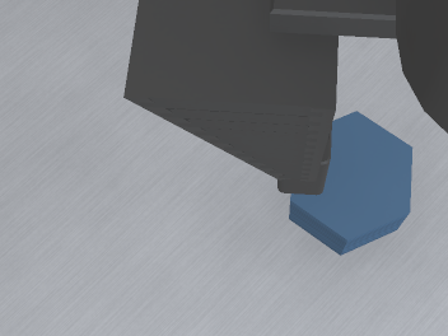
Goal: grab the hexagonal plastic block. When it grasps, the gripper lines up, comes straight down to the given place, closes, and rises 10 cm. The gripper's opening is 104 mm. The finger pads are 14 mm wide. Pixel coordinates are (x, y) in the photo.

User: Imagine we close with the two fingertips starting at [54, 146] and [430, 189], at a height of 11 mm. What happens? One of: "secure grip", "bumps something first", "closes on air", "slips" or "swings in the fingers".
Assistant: secure grip
